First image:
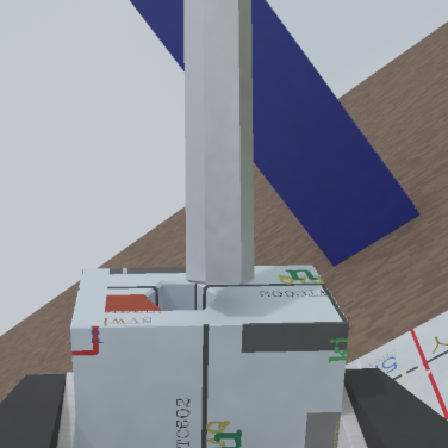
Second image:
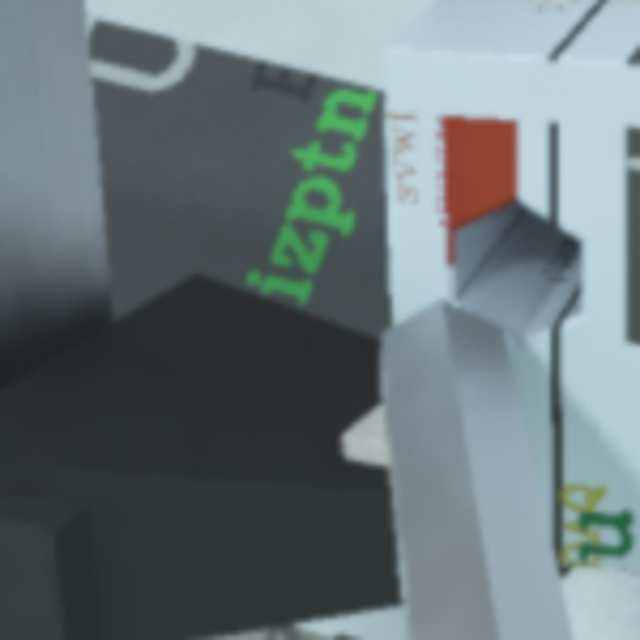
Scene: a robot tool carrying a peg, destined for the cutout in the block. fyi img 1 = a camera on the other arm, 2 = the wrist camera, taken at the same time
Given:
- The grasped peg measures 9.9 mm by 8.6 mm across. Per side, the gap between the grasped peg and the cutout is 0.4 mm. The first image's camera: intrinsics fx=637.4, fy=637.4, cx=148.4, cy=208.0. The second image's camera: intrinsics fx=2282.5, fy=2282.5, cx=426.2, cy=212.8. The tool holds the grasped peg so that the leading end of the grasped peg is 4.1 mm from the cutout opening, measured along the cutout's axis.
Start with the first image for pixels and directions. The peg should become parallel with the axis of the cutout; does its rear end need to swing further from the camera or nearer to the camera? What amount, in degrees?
20° nearer
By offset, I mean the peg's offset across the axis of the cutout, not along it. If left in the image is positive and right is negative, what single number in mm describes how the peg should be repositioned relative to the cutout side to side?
+5.7 mm
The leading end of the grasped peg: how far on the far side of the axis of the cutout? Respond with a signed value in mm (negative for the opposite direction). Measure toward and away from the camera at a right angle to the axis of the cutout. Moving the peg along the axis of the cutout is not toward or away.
-3.9
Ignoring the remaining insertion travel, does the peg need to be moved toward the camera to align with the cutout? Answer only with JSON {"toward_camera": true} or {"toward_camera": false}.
{"toward_camera": false}
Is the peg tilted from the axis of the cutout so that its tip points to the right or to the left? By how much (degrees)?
1° right
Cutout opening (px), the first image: (181, 294)
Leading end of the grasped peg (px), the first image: (220, 282)
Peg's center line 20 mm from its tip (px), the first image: (219, 144)
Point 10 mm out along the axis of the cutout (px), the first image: (181, 233)
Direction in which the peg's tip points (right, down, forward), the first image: [0.01, 1.00, -0.03]
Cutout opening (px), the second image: (516, 274)
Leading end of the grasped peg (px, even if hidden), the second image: (442, 360)
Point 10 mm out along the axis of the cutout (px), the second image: (478, 328)
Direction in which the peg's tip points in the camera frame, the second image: [-0.06, -0.35, 0.93]
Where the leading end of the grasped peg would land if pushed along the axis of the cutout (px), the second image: (458, 338)
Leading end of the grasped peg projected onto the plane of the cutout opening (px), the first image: (219, 307)
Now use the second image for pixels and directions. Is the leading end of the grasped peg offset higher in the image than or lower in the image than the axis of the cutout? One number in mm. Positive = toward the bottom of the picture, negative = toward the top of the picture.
5.5
